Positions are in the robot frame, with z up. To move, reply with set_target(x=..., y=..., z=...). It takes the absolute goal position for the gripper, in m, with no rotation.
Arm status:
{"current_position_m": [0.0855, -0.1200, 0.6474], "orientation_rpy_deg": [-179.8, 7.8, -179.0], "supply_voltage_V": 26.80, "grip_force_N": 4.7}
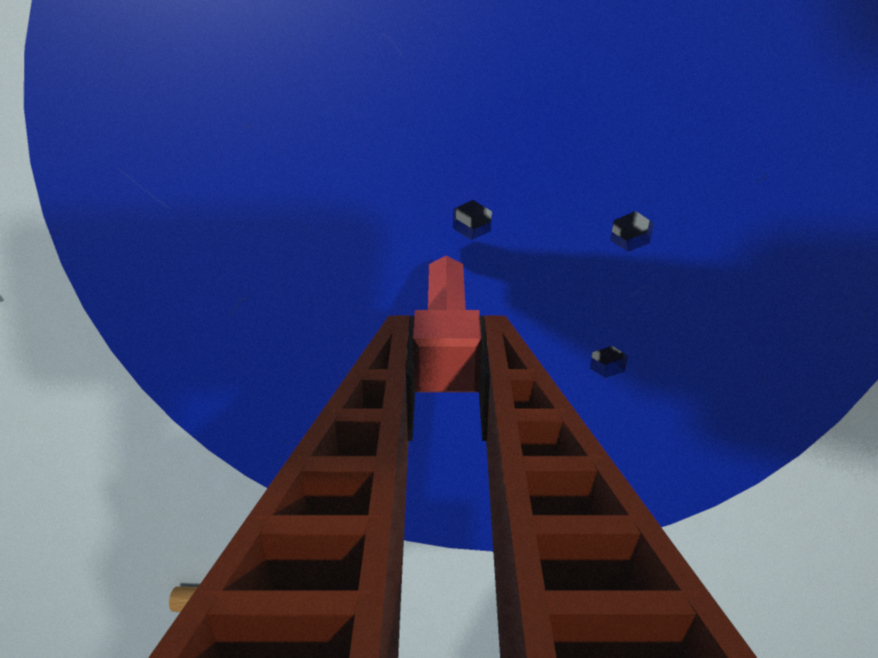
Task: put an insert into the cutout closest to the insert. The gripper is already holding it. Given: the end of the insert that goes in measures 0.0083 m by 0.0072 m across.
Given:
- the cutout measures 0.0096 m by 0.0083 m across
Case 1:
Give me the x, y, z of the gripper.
[0.0855, -0.1200, 0.6474]

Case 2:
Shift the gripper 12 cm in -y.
set_target(x=0.0855, y=-0.2400, z=0.6474)

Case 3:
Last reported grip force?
4.7 N
